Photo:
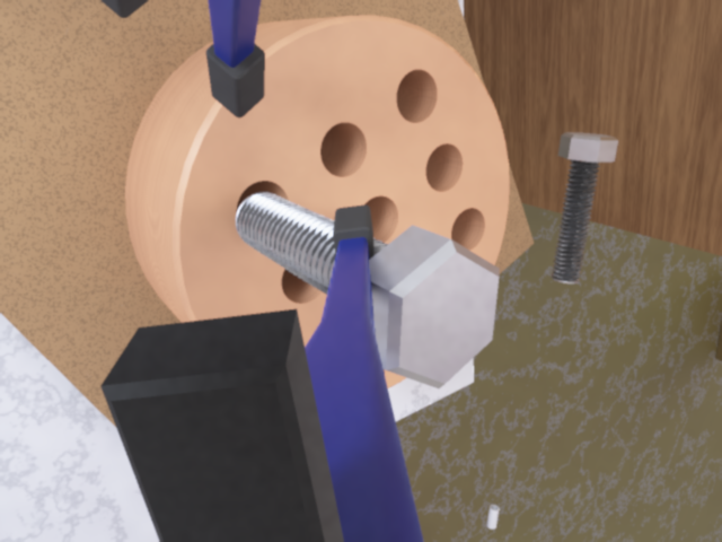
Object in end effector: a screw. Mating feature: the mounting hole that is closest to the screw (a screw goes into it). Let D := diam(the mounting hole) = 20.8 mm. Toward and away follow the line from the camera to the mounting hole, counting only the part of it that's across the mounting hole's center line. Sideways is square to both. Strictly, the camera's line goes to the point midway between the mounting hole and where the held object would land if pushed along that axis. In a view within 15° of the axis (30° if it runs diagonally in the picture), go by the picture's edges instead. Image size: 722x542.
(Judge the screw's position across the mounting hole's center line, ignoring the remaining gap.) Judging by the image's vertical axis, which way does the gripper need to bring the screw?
Up
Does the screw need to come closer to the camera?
No.
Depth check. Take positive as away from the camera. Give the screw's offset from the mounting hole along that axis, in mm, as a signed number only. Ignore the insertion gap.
-4
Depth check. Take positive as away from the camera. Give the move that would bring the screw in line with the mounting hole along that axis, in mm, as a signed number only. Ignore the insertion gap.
+4
